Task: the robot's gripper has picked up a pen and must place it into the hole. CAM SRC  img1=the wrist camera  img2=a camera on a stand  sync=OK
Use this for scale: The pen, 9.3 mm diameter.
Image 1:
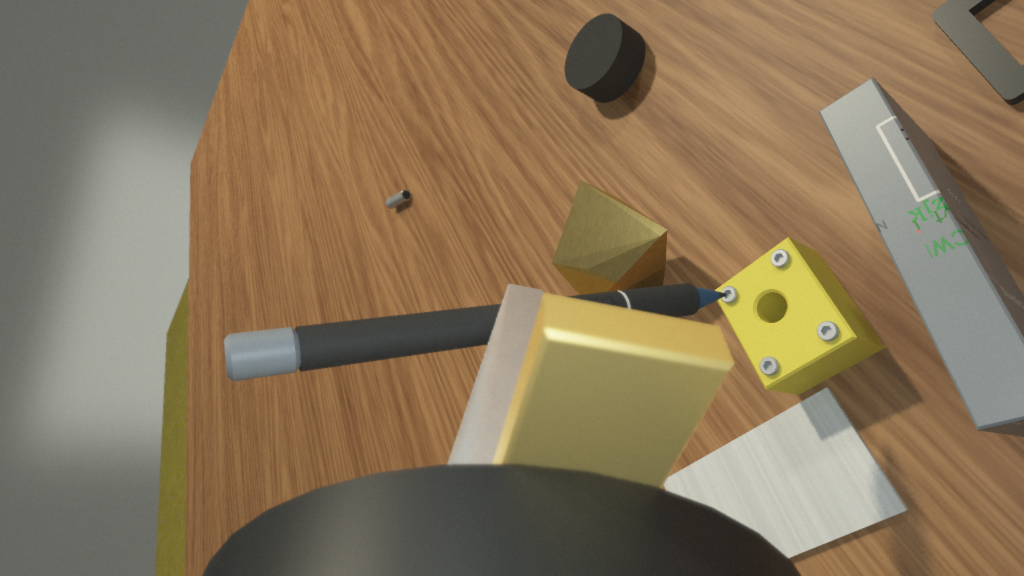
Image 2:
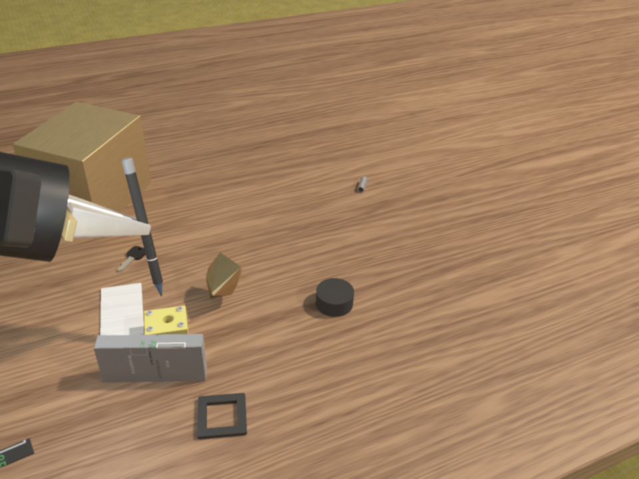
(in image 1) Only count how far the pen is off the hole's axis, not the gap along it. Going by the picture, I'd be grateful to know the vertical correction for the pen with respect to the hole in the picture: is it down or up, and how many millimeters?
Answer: Up, 0.9 mm

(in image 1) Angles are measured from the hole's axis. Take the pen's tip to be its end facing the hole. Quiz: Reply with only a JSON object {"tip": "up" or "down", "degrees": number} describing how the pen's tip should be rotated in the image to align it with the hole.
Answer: {"tip": "down", "degrees": 18.7}

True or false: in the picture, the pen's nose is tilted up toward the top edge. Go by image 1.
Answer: True

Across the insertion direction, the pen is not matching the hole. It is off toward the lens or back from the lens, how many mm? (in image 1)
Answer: Toward the lens, 2.2 mm.

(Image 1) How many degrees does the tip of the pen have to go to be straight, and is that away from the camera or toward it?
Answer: 7.6°, away from the camera

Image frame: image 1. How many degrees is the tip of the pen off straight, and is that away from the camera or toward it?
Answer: 7.6°, toward the camera
